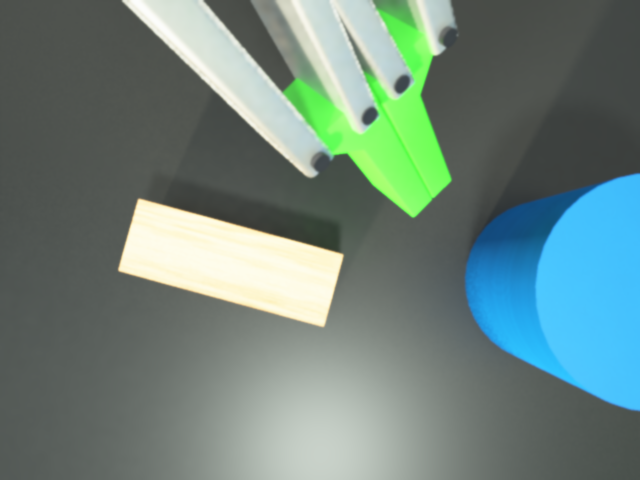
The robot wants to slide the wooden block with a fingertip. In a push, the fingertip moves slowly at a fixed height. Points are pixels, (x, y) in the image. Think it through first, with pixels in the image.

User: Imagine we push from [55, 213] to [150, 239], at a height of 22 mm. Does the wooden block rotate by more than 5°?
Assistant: Center of mass: [236, 262]
The line of the push goes through the center of mass.
That leaves almost no lever to turn it.
Answer: No
